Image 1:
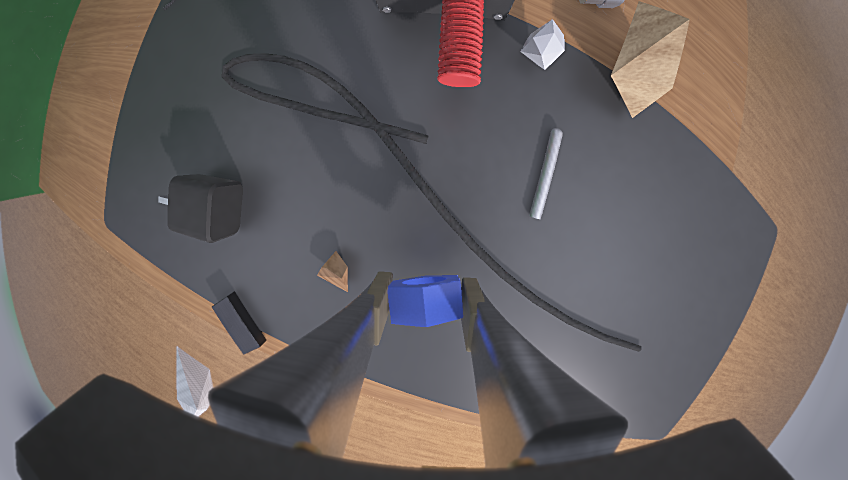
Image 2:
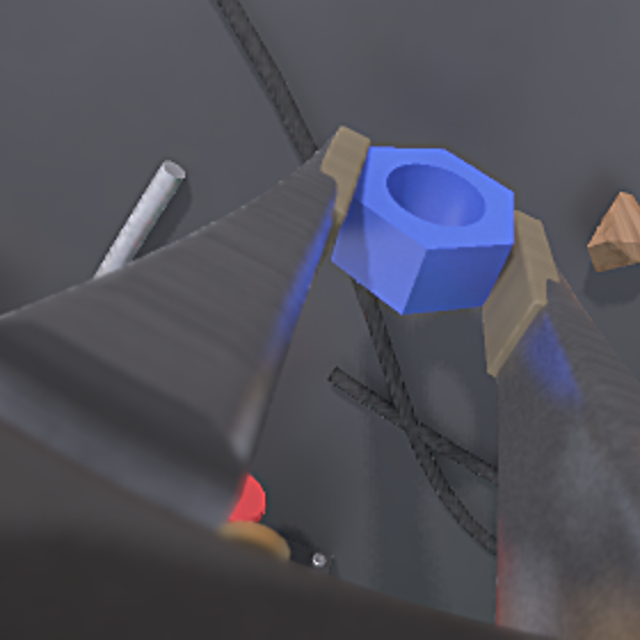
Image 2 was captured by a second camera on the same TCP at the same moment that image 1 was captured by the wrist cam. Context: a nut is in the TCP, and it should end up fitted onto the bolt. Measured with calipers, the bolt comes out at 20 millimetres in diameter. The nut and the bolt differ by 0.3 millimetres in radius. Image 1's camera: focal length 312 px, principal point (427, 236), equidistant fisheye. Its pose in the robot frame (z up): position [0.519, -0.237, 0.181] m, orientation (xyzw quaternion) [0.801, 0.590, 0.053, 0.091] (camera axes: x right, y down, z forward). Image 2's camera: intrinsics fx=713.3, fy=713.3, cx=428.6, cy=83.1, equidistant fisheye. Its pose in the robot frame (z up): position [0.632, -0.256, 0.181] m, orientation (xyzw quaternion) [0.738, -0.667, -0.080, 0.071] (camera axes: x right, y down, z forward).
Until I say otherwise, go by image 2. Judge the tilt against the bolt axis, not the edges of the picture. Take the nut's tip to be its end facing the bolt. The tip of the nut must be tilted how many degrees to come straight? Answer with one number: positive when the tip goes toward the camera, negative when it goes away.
+13.2°
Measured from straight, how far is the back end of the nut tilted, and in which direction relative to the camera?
13.2°, toward the camera
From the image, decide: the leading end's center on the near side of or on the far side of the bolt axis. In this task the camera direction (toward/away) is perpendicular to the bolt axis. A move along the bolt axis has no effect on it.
Near side
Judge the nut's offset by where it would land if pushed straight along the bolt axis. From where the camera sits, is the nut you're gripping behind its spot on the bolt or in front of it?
In front
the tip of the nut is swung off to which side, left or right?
right
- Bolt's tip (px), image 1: (458, 81)
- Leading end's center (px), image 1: (424, 280)
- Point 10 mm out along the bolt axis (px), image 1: (457, 102)
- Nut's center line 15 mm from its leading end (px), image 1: (427, 311)
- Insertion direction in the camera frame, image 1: [0.07, -0.98, -0.21]
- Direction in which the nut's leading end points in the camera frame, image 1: [-0.09, -1.00, 0.00]
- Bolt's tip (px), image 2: (234, 492)
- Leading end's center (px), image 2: (413, 257)
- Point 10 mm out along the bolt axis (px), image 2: (245, 471)
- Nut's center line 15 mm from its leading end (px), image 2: (433, 201)
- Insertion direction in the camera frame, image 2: [-0.45, 0.87, 0.20]
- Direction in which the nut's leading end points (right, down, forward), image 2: [-0.29, 0.87, 0.41]
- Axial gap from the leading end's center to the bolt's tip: 9.1 cm
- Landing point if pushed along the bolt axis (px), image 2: (263, 513)
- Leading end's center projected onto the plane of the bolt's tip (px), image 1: (437, 78)
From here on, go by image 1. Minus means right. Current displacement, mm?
9 mm
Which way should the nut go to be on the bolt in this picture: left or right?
right
